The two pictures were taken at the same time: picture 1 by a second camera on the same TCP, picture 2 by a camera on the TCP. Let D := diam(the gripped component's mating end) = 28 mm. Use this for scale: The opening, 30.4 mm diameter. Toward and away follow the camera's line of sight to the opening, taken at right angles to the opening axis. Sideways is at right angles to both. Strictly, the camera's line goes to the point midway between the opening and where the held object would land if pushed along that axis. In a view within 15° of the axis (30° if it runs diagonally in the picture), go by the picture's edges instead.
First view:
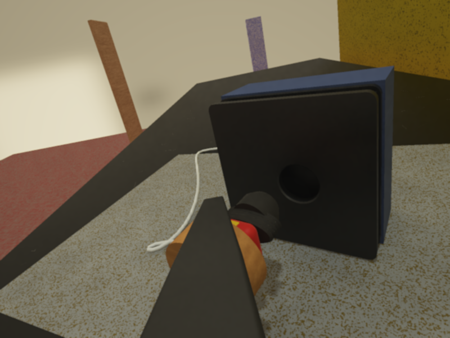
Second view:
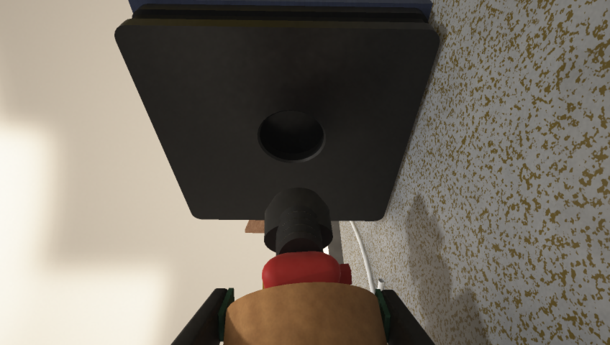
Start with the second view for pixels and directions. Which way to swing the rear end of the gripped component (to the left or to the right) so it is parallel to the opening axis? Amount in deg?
Left, 5 degrees

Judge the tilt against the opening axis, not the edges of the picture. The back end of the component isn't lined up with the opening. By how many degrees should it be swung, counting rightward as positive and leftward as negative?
-5°

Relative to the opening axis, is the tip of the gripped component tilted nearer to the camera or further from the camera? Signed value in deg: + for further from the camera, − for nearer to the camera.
-2

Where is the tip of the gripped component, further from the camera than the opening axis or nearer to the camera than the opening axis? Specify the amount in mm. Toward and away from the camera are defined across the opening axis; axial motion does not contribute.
Further, 14 mm

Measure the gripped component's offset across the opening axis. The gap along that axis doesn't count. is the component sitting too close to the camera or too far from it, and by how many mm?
too far from the camera, 14 mm

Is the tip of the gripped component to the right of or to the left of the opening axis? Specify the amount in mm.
Right, 4 mm

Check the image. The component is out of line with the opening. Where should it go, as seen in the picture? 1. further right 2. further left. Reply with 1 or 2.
2

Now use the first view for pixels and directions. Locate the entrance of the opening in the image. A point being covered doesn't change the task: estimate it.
[297, 184]

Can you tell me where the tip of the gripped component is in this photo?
[264, 204]

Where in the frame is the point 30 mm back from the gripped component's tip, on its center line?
[241, 232]

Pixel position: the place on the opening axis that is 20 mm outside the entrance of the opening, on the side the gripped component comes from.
[287, 198]

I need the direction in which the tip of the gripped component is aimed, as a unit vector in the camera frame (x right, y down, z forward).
[0.56, -0.49, 0.67]

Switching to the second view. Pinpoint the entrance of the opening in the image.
[291, 138]

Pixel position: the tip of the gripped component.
[296, 202]

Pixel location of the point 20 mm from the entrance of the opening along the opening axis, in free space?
[289, 168]

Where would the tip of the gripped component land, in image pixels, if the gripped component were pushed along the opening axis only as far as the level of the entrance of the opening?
[297, 160]

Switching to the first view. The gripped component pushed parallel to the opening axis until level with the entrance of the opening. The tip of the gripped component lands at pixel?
[280, 185]

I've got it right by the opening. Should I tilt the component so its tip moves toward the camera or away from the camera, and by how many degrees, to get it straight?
Tip away from the camera, 5°

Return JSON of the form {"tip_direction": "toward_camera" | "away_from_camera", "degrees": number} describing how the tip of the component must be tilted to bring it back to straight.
{"tip_direction": "away_from_camera", "degrees": 5}
